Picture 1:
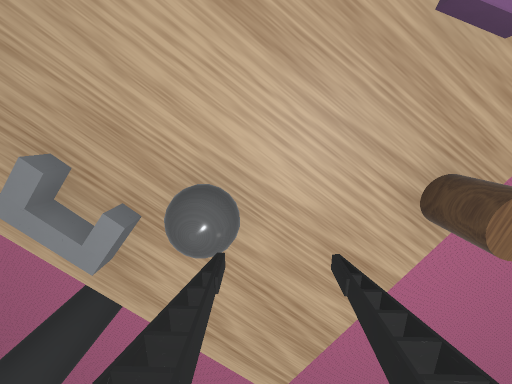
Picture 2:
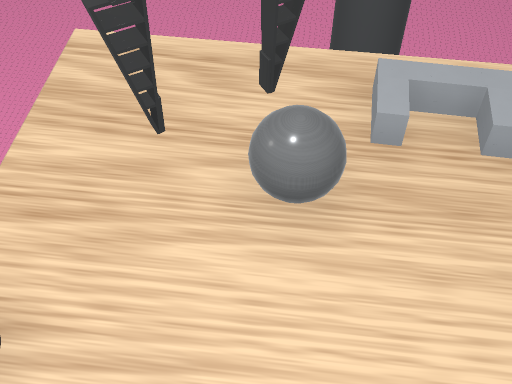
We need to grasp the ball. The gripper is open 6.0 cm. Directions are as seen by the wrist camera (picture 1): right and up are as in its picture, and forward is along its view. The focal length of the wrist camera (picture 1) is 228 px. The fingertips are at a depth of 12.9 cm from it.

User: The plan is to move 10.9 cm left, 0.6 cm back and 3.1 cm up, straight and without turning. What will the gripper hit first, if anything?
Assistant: Nothing

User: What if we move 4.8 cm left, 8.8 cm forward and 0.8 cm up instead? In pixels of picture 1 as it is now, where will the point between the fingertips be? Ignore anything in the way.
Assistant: [219, 224]

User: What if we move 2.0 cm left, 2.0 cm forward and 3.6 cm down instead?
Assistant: [244, 306]

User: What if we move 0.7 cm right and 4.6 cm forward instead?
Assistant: [280, 242]

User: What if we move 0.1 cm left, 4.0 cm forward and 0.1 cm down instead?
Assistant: [271, 245]

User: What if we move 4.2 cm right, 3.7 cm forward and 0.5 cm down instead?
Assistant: [330, 252]

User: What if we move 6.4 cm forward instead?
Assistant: [270, 238]

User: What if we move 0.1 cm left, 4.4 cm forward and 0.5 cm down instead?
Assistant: [271, 250]

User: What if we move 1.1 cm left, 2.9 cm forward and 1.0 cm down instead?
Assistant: [258, 261]
